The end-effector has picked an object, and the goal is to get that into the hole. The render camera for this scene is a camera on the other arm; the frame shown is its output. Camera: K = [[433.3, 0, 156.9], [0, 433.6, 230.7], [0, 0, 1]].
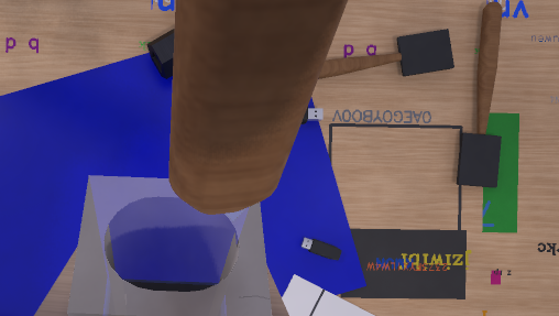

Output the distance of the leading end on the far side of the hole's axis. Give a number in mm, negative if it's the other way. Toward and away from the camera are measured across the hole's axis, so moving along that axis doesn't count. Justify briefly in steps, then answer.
Leading end at (219, 195), hole at (171, 241)
Gap along the axis ≈ 10.9 mm
Pushed straight in, it lands at (209, 240)
Its miss has a component of 6.2 px away from the camera
Scale that way ≈ 5.86 px/mm
Offset = 6.2 / 5.86 = 1.1 mm
Answer: 1.1
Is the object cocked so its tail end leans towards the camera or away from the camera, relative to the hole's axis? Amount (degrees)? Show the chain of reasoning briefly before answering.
If it were straight, the object would be seen about 38° from end-on
It's seen about 38° from end-on
Its tail end leans 38 - 38 = 0°
Answer: 0°
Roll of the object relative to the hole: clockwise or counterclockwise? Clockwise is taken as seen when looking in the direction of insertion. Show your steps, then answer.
Across its leading end, its midline runs from (188, 198) to (249, 192)
Matched to the hole, that would run from (188, 194) to (250, 196)
So it's rolled about 10° counterclockwise
Answer: counterclockwise
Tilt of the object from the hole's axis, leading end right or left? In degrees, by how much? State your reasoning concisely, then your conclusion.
Leading end at (219, 195)
20 mm back along its center line: (248, 53)
If it were straight, that would be at (251, 54)
The difference has a component of 2.8 px left
At about 11.79 px/mm, that's 2.8 / 11.79 = 0.2 mm
Its tail end leans asin(0.2 / 20) = 1° that way, so its leading end points right
Answer: 1° right
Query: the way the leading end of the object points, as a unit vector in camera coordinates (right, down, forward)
[0.00, 0.54, 0.84]
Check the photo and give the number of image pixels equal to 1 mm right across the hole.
6.9
